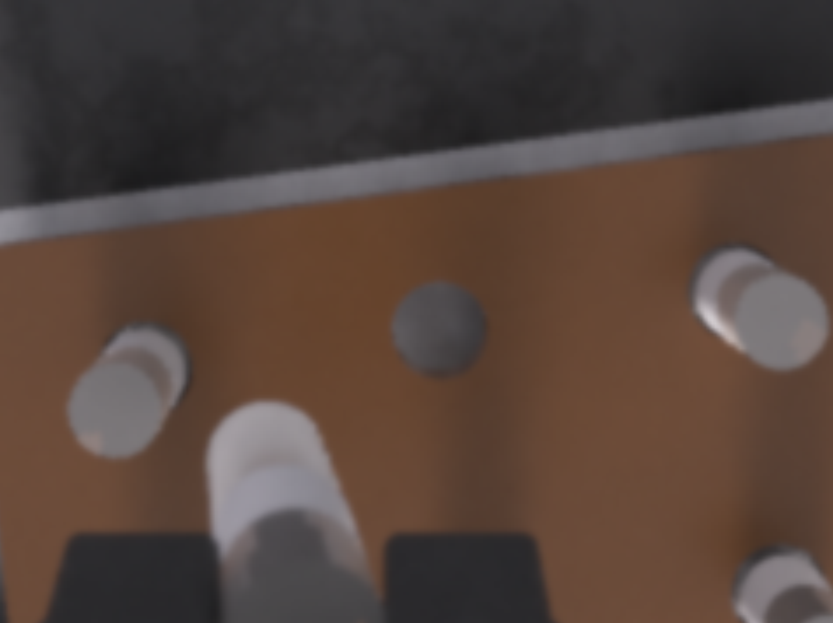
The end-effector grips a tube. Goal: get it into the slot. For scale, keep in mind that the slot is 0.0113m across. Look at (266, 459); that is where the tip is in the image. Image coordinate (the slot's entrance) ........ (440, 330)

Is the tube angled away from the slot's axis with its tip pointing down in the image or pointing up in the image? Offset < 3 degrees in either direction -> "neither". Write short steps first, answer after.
Tip at (266, 459)
30 mm back along its center line: (291, 573)
If it were straight, that would be at (237, 562)
The difference has a component of 10.9 px down in the image
At about 15.64 px/mm, that's 10.9 / 15.64 = 0.7 mm
Its rear end leans asin(0.7 / 30) = 1° that way, so its tip points up in the image
Final answer: neither

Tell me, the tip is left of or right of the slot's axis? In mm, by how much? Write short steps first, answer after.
Tip at (266, 459), slot at (440, 330)
Gap along the axis ≈ 64.3 mm
Pushed straight in, it lands at (300, 335)
Its miss has a component of 139.6 px left
Scale that way ≈ 8.55 px/mm
Offset = 139.6 / 8.55 = 16.3 mm
Final answer: Left, 16.3 mm

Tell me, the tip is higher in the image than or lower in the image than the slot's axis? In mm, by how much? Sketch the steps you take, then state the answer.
Tip at (266, 459), slot at (440, 330)
Gap along the axis ≈ 64.3 mm
Pushed straight in, it lands at (300, 335)
Its miss has a component of 5.1 px down in the image
Scale that way ≈ 8.65 px/mm
Offset = 5.1 / 8.65 = 0.6 mm
Final answer: Lower, 0.6 mm

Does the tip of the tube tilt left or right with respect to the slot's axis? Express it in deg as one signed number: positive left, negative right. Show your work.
Tip at (266, 459)
30 mm back along its center line: (291, 573)
If it were straight, that would be at (237, 562)
The difference has a component of 54.1 px right
At about 15.32 px/mm, that's 54.1 / 15.32 = 3.5 mm
Its rear end leans asin(3.5 / 30) = 7° that way, so its tip points left
Final answer: +7

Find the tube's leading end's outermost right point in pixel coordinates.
(319, 457)

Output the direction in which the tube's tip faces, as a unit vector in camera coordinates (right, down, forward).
[-0.10, 0.04, 0.99]
